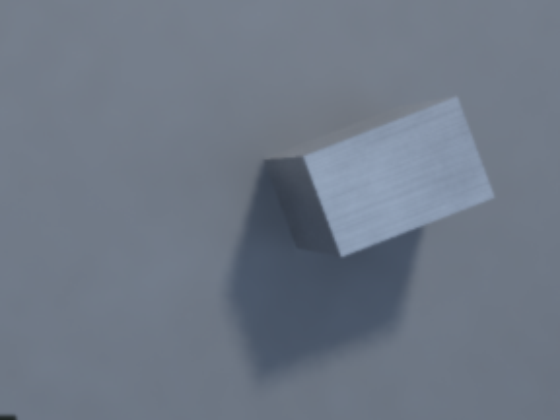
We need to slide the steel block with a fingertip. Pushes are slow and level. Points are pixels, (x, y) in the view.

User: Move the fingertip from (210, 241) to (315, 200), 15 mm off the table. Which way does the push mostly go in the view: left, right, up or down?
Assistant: right

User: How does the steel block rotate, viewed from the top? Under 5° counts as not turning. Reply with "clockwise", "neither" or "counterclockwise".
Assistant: neither
